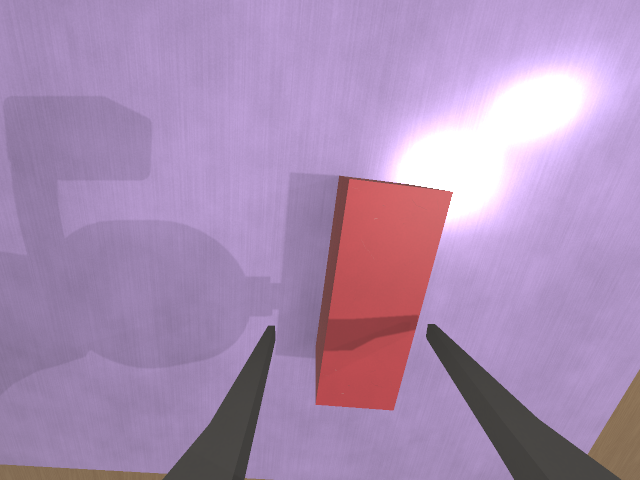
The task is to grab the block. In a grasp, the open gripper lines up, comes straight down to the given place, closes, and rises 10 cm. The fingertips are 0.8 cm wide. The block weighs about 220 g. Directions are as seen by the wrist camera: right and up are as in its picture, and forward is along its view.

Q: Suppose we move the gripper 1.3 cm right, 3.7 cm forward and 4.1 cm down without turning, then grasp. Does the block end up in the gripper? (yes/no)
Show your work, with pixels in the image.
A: Open fingertips: (307, 374) and (421, 373)
Their height above the table: 2.8 cm
Way in: clear.
The fingers overlap it by 1.7 cm from their tips.
Width at the pads: 4.4 cm
Once gripped, the pads press on it head-on.
Weight: about 220 g
Center of mass: (365, 290), 5.6 cm horizontally from the middle of where it's gripped
The pads can hold that.
Answer: yes

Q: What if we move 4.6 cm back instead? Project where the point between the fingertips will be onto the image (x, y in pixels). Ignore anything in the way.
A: (373, 393)

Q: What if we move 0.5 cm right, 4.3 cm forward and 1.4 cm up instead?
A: (350, 283)
